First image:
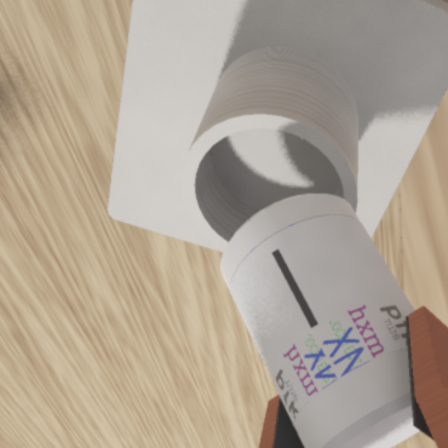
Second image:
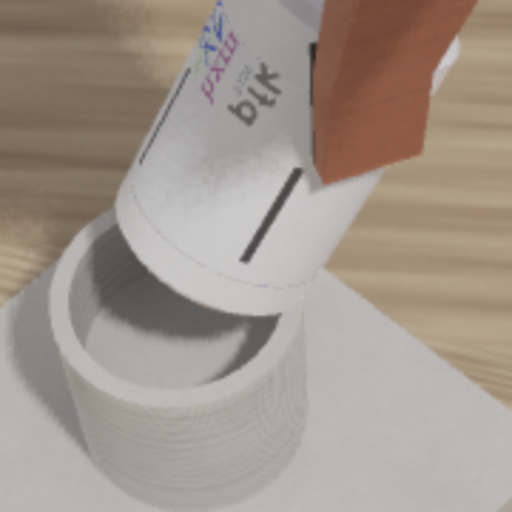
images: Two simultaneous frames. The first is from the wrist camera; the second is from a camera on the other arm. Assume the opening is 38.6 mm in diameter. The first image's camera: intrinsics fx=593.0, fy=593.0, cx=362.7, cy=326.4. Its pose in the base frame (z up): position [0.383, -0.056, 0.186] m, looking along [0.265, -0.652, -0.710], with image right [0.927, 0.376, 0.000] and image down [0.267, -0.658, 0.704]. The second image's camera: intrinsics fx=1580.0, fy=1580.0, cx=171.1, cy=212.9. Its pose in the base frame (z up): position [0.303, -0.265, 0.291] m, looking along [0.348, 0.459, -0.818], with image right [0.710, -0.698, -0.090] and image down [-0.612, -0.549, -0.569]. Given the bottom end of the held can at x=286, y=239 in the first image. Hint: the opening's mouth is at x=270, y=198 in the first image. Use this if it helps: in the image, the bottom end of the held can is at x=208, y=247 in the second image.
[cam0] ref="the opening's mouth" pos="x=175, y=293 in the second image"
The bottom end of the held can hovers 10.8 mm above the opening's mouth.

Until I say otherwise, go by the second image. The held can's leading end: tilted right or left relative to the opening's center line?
Left
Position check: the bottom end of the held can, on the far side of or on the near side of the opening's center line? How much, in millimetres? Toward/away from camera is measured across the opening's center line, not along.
Far side, 1.6 mm
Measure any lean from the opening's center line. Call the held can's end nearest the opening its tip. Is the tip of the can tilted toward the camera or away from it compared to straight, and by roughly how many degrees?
Toward the camera, 16°
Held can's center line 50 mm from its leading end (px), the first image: x=379, y=410
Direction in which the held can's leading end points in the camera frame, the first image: [-0.46, -0.81, 0.36]
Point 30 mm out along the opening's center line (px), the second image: x=159, y=196
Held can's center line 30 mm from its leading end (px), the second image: x=286, y=114
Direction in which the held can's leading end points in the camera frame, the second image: [-0.41, 0.73, 0.54]
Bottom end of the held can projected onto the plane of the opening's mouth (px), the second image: x=213, y=280
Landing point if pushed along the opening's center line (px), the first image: x=290, y=215
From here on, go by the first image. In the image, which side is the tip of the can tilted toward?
Left
